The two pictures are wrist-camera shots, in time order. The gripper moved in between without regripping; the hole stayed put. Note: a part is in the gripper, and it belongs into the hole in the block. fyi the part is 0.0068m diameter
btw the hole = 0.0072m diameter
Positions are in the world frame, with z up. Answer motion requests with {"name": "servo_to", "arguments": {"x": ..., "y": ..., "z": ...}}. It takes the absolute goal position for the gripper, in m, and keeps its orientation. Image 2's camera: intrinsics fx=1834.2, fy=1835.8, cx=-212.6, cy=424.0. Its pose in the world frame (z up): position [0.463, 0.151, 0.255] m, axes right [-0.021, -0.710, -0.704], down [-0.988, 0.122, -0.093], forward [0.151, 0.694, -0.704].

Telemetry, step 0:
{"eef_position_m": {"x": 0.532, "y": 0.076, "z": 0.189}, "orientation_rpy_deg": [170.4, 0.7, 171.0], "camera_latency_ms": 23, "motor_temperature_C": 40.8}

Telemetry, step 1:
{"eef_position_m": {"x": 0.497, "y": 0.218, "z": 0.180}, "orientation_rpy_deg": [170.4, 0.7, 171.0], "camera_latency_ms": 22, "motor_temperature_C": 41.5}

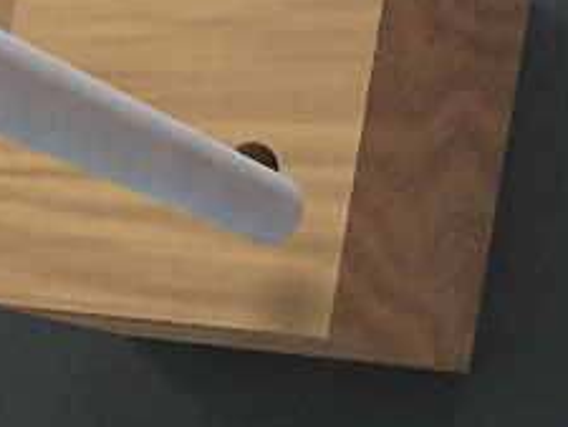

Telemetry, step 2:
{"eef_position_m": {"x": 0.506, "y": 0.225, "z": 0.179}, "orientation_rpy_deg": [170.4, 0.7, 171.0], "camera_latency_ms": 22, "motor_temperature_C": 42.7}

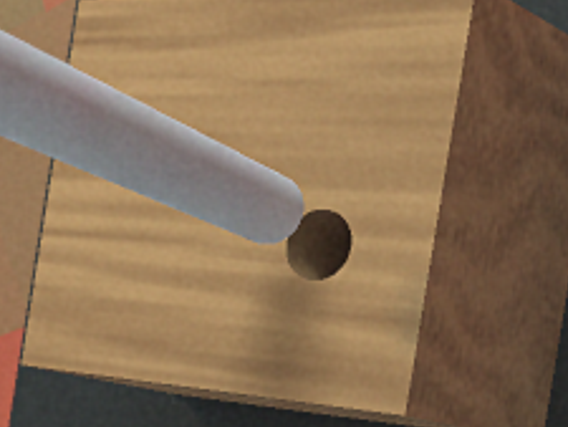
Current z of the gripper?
0.179
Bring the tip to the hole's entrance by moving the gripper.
{"name": "servo_to", "arguments": {"x": 0.504, "y": 0.224, "z": 0.171}}
